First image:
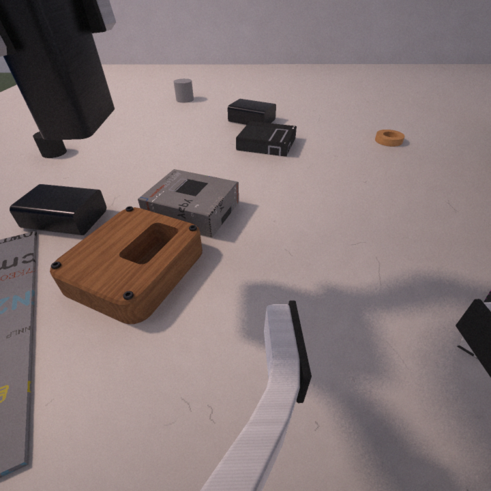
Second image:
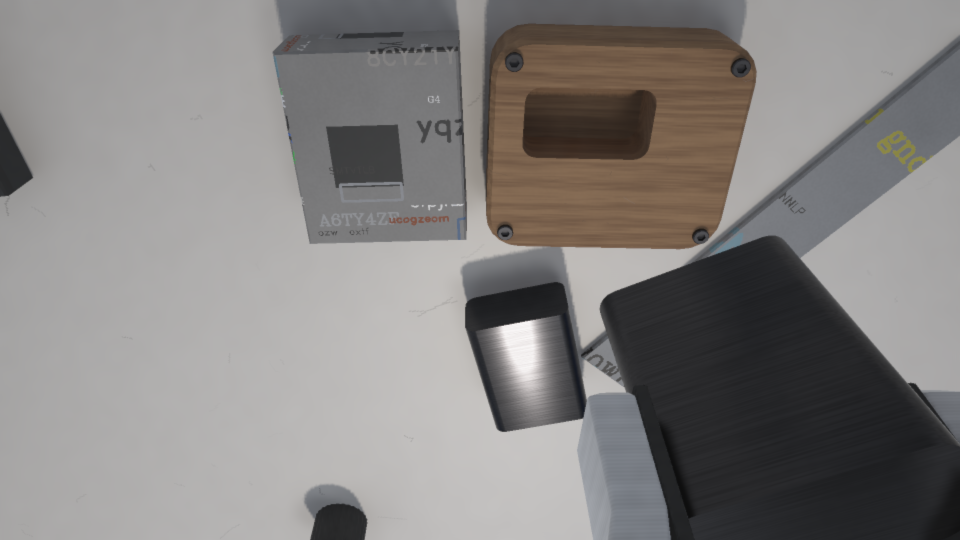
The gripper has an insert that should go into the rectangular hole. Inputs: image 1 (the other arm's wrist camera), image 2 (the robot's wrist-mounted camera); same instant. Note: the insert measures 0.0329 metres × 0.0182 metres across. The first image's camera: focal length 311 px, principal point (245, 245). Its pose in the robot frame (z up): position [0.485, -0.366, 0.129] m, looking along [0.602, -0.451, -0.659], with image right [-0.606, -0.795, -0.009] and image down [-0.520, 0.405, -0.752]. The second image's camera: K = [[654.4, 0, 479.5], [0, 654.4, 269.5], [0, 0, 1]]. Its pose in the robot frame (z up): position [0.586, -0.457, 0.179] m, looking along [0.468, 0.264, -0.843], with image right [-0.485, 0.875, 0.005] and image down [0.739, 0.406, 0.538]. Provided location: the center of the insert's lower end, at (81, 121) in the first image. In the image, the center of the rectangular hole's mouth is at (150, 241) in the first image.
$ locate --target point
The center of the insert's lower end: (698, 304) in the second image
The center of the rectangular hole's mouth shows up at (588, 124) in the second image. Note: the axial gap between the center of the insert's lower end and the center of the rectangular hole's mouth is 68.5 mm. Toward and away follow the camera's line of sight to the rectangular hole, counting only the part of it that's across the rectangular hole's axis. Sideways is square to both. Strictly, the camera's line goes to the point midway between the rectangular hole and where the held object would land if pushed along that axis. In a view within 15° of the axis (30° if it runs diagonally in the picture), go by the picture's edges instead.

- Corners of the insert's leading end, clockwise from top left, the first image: (39, 140), (75, 107), (117, 106), (89, 139)
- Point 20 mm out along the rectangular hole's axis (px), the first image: (141, 212)
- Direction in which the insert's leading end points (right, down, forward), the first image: [0.03, 0.73, 0.68]
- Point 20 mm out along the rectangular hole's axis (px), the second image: (600, 155)
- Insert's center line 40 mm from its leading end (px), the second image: (802, 492)
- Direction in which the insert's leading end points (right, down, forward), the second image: [-0.04, -0.54, 0.84]
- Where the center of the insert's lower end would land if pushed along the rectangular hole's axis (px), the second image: (624, 153)
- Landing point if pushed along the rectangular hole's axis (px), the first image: (126, 249)
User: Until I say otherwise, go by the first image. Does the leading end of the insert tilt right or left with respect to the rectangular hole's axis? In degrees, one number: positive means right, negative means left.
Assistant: +2
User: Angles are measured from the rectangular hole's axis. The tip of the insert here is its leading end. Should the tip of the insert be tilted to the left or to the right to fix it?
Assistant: The tip should be tilted to the left.
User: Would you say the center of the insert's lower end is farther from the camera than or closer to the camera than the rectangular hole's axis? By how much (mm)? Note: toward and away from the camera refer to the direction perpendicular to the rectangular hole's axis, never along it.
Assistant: Closer, 0.8 mm
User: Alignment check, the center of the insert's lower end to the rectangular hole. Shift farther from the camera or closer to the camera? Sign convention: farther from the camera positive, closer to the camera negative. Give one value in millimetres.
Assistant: +0.8
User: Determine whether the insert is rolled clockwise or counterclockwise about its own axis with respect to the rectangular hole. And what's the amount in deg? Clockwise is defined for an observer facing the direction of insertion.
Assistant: Counterclockwise, 25°
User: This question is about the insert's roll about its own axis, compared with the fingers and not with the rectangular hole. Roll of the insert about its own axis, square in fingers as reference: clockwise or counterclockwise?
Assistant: Counterclockwise
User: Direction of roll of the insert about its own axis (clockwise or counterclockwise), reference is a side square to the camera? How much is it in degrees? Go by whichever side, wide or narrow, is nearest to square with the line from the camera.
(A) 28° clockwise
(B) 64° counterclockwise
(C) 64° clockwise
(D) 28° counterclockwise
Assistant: A
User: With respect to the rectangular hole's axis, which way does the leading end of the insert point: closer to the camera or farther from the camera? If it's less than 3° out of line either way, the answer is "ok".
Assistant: ok
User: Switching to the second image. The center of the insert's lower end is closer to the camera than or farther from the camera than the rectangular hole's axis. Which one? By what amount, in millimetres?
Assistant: Farther, 11.8 mm
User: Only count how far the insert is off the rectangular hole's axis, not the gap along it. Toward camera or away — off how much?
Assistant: 11.8 mm away from the camera.
